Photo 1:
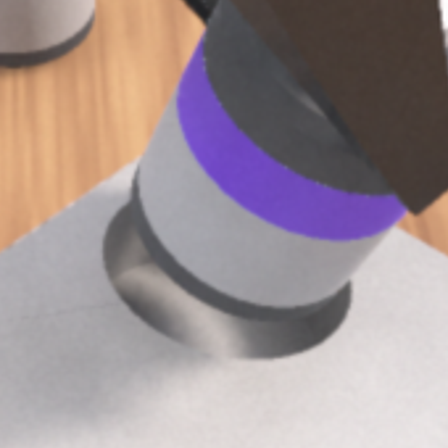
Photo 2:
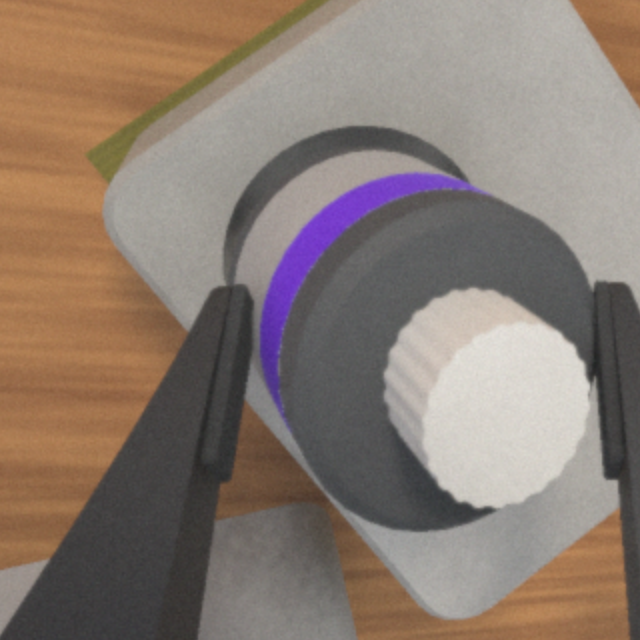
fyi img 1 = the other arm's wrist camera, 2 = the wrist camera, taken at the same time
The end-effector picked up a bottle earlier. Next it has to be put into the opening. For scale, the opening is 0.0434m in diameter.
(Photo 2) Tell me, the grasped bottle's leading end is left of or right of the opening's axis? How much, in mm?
Left, 1.4 mm

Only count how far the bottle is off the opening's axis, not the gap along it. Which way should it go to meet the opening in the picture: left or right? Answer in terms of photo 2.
Right

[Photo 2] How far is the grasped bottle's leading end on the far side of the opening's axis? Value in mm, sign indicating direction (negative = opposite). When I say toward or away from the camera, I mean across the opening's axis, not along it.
-0.9

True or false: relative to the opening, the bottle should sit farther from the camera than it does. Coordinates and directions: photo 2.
True

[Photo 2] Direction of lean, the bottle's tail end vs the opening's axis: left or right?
Right

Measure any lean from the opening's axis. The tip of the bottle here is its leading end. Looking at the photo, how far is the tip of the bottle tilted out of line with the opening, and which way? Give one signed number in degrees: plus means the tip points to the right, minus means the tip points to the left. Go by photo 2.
-14°

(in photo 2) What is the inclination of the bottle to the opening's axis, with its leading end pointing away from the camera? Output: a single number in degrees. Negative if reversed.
3

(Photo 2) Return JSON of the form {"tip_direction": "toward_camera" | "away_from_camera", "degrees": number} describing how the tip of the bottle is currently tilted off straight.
{"tip_direction": "away_from_camera", "degrees": 3}

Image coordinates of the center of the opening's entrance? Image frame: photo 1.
(228, 263)

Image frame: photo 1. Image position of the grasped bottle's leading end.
(238, 227)

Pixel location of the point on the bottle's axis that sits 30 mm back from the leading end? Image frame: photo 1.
(317, 107)

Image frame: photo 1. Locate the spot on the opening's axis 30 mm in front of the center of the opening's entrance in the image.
(272, 120)

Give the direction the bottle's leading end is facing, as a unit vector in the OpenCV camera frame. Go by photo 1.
[-0.31, 0.52, 0.79]

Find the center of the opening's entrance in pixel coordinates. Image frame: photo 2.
(359, 254)

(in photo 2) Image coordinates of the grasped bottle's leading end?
(352, 267)

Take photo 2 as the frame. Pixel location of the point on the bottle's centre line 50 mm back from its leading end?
(487, 393)

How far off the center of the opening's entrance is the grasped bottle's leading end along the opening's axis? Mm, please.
7.0 mm

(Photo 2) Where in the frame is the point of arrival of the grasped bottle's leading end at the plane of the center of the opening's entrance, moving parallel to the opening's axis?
(349, 251)

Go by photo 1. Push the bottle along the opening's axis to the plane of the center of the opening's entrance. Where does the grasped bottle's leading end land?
(228, 257)

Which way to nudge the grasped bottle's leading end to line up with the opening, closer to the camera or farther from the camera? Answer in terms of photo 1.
Closer

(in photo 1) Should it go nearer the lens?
Yes
